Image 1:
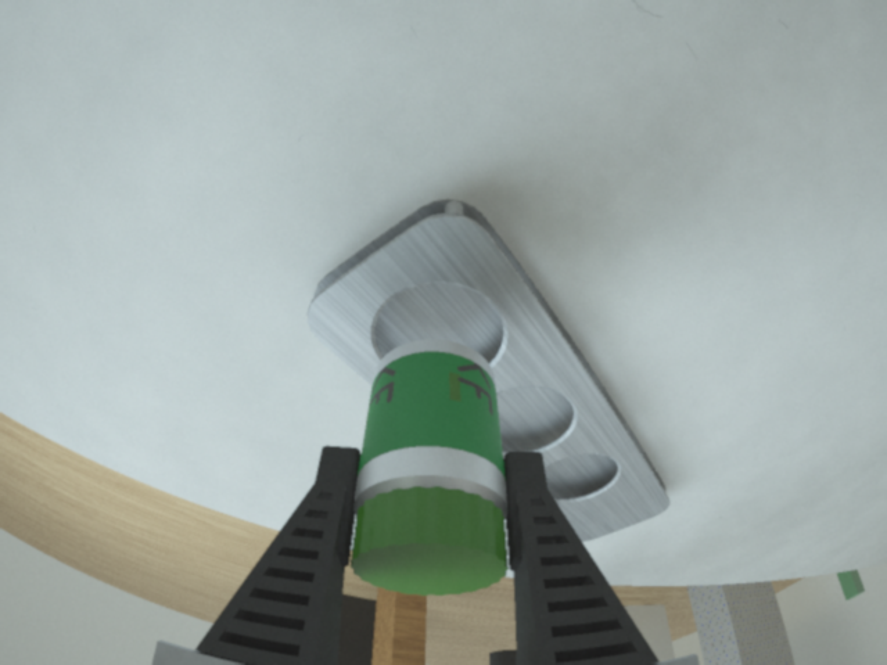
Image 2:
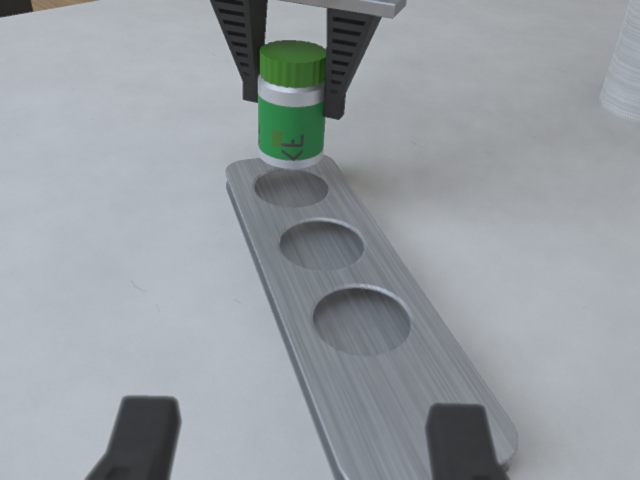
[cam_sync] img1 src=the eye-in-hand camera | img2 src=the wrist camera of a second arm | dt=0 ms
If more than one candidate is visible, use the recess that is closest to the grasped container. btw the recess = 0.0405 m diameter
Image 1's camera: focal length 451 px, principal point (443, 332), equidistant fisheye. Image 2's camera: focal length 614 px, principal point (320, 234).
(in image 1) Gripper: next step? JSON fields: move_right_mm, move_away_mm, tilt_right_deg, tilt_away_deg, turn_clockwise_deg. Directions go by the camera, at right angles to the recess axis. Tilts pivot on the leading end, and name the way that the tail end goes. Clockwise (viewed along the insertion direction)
{"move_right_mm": 1.1, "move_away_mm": 0.0, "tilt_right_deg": 0, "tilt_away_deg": 0, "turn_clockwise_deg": 0}
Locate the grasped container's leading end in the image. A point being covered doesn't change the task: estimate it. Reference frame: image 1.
(434, 380)
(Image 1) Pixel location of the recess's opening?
(439, 339)
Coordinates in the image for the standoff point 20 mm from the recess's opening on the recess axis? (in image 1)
(438, 385)
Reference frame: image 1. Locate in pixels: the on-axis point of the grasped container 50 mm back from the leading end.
(429, 547)
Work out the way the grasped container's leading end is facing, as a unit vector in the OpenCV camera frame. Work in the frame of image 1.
[0.01, -0.63, 0.77]
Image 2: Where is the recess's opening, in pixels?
(291, 186)
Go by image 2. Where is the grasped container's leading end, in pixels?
(290, 156)
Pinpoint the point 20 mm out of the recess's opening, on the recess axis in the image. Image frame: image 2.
(292, 153)
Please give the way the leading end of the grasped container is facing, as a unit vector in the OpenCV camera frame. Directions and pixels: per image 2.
[-0.06, 0.81, 0.58]
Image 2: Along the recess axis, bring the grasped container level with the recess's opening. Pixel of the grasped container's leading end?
(289, 185)
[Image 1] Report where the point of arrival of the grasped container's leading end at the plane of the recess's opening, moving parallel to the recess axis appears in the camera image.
(435, 338)
